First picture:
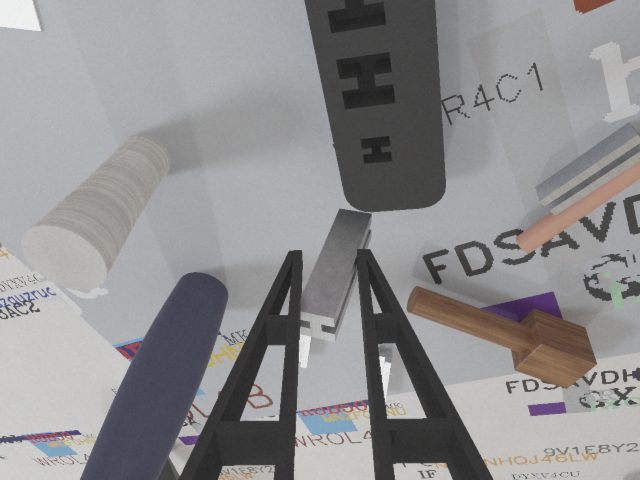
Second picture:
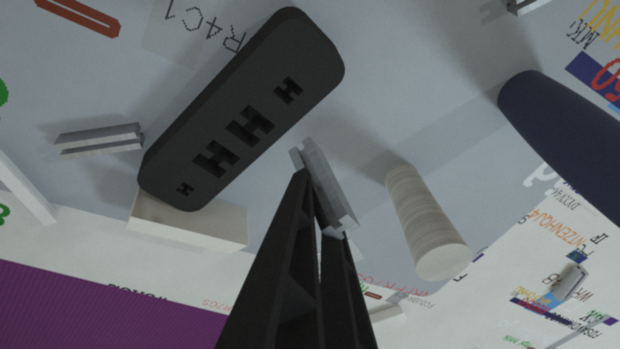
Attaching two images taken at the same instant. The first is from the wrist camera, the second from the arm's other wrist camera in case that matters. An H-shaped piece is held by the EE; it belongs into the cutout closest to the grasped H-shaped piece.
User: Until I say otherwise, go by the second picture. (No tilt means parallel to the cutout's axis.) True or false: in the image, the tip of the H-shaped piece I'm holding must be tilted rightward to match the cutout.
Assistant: True
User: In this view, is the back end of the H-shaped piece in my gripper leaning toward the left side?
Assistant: No
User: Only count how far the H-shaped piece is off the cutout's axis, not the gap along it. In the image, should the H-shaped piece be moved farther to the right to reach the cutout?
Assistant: No
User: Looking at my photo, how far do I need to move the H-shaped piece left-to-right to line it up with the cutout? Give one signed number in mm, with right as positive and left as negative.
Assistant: -1.5 mm
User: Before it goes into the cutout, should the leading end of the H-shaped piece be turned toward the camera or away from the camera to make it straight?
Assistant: away
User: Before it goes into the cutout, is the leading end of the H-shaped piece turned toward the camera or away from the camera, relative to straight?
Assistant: toward
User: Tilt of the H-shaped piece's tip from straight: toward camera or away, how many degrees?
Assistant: Toward, 7°
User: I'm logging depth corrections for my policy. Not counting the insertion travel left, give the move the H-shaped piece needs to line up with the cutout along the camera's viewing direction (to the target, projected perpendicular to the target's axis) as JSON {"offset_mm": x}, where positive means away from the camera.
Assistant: {"offset_mm": -3.0}
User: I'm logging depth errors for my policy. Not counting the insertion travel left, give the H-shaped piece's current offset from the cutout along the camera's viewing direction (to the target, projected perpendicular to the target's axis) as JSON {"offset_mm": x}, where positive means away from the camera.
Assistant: {"offset_mm": 3.0}
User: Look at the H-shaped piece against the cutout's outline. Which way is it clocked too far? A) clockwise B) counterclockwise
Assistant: A
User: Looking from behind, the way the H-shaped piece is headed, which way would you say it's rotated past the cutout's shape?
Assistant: Clockwise.
